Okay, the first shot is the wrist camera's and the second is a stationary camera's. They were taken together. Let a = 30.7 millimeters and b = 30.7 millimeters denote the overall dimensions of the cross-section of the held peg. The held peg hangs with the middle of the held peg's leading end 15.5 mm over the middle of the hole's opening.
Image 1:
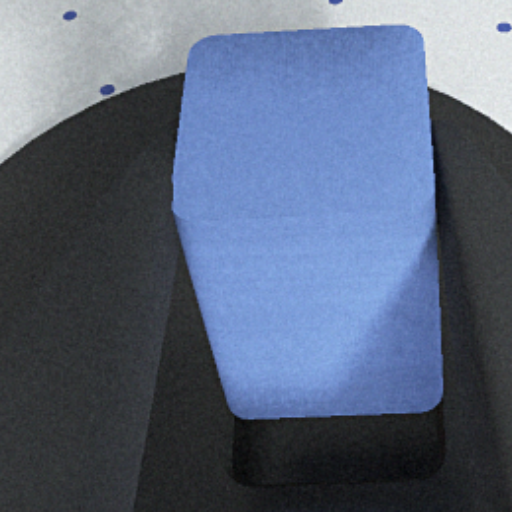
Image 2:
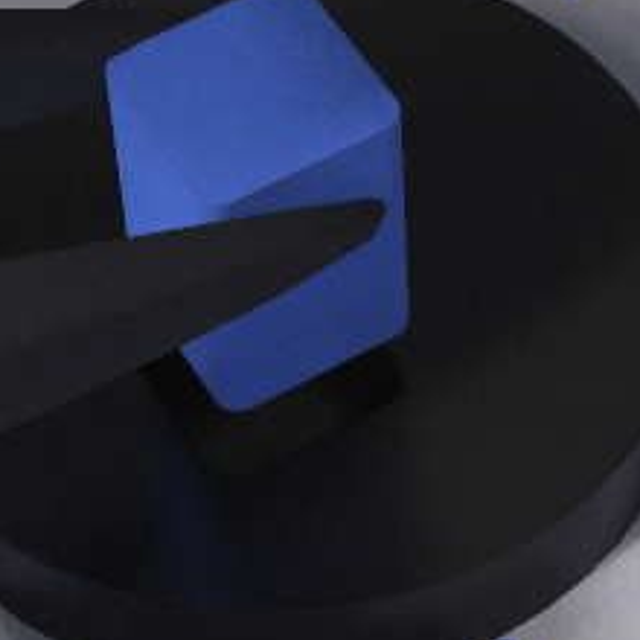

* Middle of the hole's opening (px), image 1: (334, 382)
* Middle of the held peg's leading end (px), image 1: (334, 321)
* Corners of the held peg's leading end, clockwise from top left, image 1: (238, 241), (432, 232), (444, 411), (225, 420)
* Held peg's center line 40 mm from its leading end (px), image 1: (307, 144)
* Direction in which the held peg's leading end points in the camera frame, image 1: [0.09, 0.71, 0.70]
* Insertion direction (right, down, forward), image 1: [0.09, 0.71, 0.70]
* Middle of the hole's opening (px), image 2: (264, 359)
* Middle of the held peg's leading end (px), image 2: (270, 297)
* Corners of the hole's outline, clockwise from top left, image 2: (118, 331), (303, 242), (412, 387), (222, 482)
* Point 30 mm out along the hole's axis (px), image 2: (252, 231)
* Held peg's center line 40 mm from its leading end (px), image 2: (254, 115)
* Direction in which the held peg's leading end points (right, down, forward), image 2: [0.04, 0.67, 0.74]
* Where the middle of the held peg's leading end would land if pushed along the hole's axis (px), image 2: (275, 361)
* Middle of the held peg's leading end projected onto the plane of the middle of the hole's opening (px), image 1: (342, 375)

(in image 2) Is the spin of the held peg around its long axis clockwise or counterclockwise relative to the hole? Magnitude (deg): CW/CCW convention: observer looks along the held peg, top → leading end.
0 degrees

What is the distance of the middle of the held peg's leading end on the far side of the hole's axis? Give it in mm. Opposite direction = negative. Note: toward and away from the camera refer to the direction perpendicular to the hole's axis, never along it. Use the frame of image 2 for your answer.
-0.7

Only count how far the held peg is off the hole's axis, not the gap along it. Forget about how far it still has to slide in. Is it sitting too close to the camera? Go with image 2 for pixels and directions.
Yes

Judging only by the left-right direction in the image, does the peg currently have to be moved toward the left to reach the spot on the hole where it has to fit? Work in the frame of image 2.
Yes
